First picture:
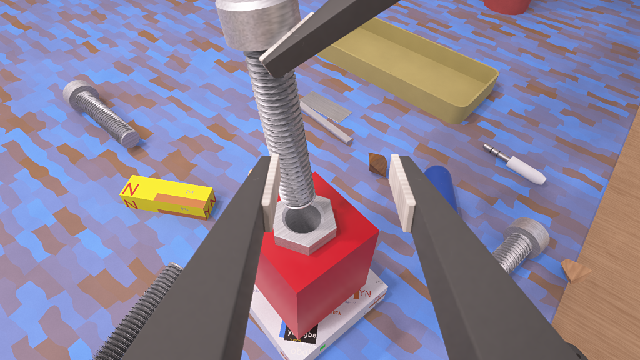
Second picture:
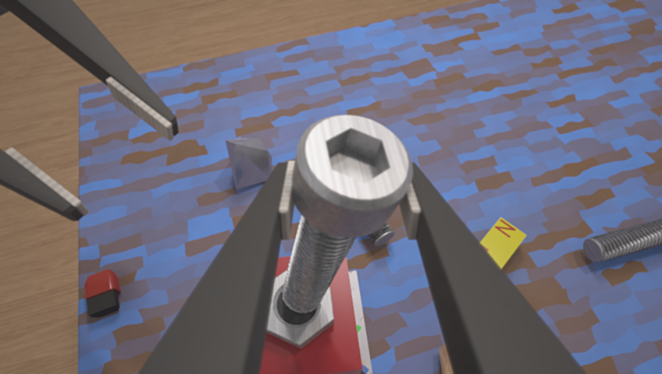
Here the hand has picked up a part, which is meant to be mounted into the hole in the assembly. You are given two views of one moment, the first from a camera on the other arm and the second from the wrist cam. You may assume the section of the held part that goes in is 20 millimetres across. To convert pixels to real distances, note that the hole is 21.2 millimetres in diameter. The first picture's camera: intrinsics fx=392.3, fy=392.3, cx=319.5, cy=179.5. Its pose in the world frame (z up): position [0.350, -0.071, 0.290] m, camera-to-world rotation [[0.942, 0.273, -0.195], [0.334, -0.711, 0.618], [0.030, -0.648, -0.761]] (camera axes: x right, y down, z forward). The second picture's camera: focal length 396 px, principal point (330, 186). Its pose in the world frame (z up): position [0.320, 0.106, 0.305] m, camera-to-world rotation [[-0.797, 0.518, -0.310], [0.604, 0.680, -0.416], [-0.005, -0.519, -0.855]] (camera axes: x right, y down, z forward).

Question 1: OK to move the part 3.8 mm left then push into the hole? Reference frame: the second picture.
Not yet. Tilt the part's top 11° left, pivoting on its leading end. Then make that move, and push it straight in.
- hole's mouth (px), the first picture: (303, 216)
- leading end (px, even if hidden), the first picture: (298, 197)
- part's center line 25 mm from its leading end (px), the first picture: (291, 163)
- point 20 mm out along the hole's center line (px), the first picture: (303, 195)
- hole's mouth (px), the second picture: (297, 302)
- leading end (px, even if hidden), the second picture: (302, 293)
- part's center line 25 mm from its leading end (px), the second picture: (310, 274)
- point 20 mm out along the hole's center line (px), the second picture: (293, 291)
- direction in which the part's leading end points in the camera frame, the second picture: [-0.19, 0.55, 0.82]
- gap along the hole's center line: 14.2 mm
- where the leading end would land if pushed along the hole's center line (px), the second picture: (304, 301)
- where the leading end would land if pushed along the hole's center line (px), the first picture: (298, 212)

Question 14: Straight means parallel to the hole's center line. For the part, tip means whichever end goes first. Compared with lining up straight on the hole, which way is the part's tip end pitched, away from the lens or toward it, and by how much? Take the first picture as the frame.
Toward the lens, 8°

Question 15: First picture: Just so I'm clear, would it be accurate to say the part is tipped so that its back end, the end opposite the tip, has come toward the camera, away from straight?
No
